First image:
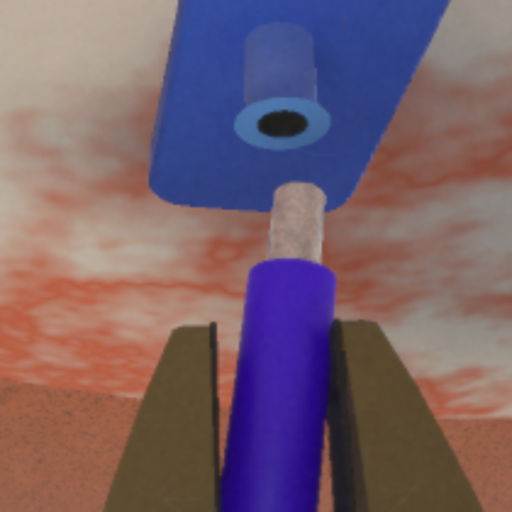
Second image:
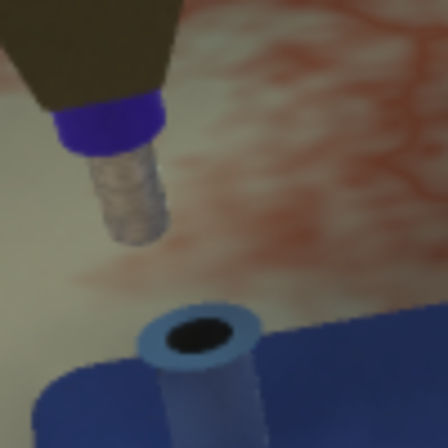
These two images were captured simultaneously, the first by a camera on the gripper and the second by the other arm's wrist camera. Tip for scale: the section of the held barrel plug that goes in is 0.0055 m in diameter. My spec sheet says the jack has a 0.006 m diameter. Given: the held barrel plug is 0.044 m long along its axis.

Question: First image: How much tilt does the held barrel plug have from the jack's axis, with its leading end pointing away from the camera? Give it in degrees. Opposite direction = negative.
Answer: 4
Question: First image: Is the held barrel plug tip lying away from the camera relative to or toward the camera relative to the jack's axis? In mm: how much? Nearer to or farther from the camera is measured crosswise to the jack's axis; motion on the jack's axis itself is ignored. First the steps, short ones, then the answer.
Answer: The first image: leading end at (300, 190), jack at (282, 124)
The second image: leading end at (141, 232), jack at (199, 336)
Let g be the gap along the axis, d the offset away from the first image's camera, and s the offset to the right in the first image
s ≈ 1.6 mm
In the first image it looks 7.3 mm out along the axis: 0.84 g + 0.55 d = 7.3
In the second image it looks -3.1 mm across the axis (right is positive): 0.98 d - 0.21 s = -3.1
Solving: g = 10.5 mm, d = -2.8 mm
Answer: toward, 2.8 mm
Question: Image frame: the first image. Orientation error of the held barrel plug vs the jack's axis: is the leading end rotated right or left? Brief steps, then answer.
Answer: Leading end at (300, 190)
30 mm back along its center line: (273, 453)
If it were straight, that would be at (310, 459)
The difference has a component of 35.8 px left
At about 11.0 px/mm, that's 35.8 / 11.0 = 3.3 mm
Its tail end leans asin(3.3 / 30) = 6° that way, so its leading end points right
Answer: right
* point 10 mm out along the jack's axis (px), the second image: (179, 237)
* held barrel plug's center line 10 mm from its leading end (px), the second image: (115, 135)
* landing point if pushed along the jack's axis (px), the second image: (163, 336)
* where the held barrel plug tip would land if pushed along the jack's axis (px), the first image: (296, 110)
